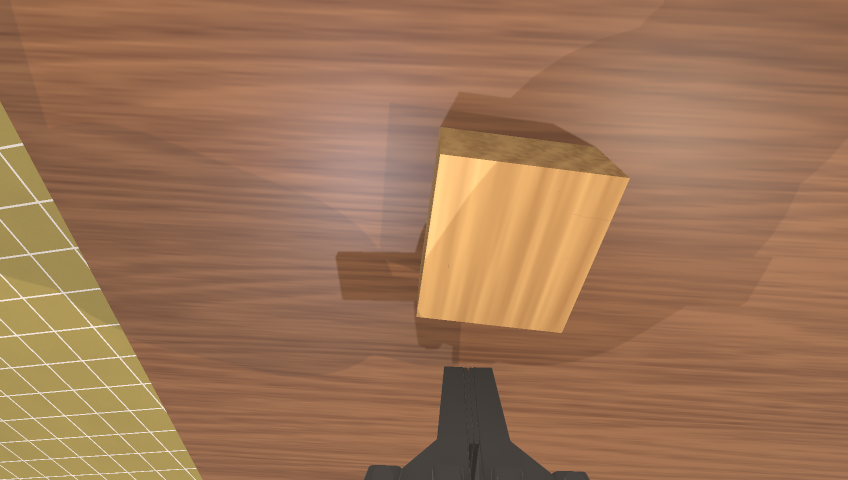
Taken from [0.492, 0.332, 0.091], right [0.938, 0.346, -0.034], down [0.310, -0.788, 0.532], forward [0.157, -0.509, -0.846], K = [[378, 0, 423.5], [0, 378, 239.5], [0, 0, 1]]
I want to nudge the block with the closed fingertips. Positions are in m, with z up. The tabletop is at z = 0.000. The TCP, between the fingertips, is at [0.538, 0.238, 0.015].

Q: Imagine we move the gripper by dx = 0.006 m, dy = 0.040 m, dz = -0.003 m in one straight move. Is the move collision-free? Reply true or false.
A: false

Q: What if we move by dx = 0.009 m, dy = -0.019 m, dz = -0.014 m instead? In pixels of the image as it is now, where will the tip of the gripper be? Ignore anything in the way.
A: [467, 392]

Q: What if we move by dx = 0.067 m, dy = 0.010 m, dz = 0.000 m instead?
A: [663, 421]
